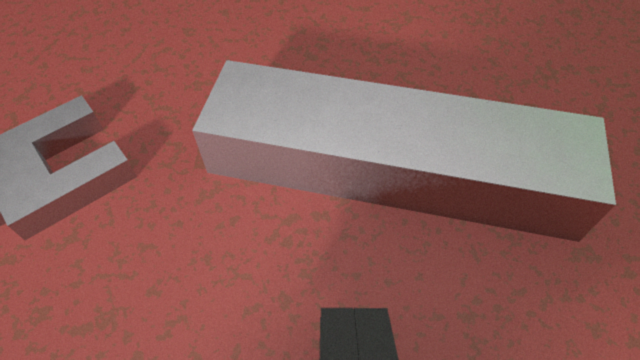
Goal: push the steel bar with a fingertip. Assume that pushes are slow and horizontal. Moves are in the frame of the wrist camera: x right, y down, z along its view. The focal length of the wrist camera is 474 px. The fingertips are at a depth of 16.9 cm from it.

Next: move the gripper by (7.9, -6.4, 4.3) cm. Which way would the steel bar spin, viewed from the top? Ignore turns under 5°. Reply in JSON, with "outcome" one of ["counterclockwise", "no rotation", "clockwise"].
{"outcome": "counterclockwise"}

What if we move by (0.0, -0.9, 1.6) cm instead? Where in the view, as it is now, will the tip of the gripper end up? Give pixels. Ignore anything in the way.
(350, 288)

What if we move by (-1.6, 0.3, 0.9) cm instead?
(309, 325)

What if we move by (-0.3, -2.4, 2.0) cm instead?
(343, 250)
